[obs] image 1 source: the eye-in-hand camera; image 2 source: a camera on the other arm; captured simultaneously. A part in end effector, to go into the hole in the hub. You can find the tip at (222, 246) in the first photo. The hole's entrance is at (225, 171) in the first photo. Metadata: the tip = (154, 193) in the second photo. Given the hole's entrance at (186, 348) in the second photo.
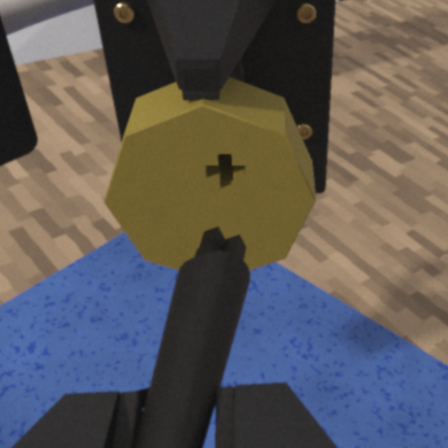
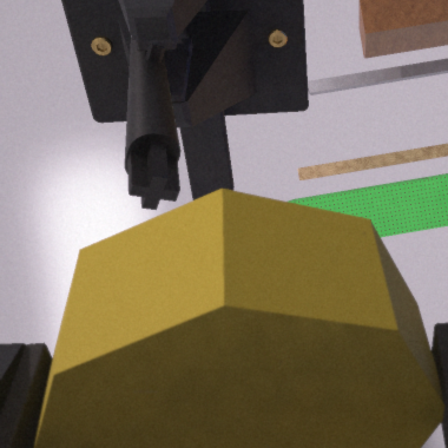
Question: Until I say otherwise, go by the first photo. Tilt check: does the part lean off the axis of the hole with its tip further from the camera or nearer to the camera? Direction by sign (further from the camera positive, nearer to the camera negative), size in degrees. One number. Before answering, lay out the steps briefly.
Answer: Tip at (222, 246)
30 mm back along its center line: (186, 381)
If it were straight, that would be at (209, 396)
The difference has a component of 12.0 px nearer to the camera
At about 5.45 px/mm, that's 12.0 / 5.45 = 2.2 mm
Its back end leans asin(2.2 / 30) = 4° that way, so its tip points further from the camera
Final answer: 4
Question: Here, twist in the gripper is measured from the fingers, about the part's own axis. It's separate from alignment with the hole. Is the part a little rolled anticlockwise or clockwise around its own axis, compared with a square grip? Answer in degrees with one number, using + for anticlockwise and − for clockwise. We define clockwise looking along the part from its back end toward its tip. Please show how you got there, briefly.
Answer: Across its tip, its midline runs from (200, 253) to (243, 239)
Square in the fingers, that would run from (198, 246) to (245, 247)
So it's rolled about 23° anticlockwise
Final answer: 23
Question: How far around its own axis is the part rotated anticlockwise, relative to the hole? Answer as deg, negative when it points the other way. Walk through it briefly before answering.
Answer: Across its tip, its midline runs from (200, 253) to (243, 239)
Matched to the hole, that would run from (198, 245) to (245, 247)
So it's rolled about 23° anticlockwise
Final answer: 23
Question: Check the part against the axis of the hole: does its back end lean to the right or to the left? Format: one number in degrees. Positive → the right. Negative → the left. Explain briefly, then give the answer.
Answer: Tip at (222, 246)
30 mm back along its center line: (186, 381)
If it were straight, that would be at (209, 396)
The difference has a component of 24.4 px to the left
At about 8.31 px/mm, that's 24.4 / 8.31 = 2.9 mm
Its back end leans asin(2.9 / 30) = 6° that way, so its tip points to the right
Final answer: -6
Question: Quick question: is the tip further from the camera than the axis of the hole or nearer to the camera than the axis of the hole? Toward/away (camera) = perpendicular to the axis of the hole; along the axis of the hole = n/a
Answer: Nearer
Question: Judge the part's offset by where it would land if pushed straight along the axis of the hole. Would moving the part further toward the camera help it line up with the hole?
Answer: No
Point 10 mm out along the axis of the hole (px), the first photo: (223, 199)
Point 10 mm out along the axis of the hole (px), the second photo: (188, 288)
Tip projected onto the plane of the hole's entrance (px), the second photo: (138, 361)
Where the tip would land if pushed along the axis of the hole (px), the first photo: (230, 144)
